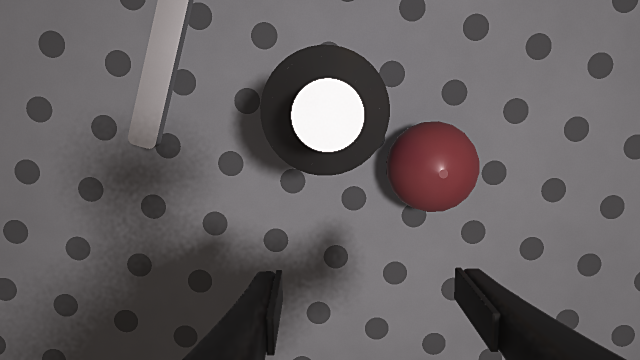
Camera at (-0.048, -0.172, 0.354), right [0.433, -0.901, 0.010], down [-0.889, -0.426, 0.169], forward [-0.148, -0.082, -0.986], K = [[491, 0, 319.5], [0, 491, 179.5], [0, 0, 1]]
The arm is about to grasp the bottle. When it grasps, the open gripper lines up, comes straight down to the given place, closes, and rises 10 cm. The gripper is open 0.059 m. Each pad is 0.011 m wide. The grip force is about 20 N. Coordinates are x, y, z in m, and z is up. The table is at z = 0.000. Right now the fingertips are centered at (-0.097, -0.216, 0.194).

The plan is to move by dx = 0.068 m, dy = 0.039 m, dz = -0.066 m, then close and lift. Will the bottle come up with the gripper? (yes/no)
no

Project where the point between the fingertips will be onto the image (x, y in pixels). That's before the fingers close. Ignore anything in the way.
(343, 64)

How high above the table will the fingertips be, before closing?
0.128 m
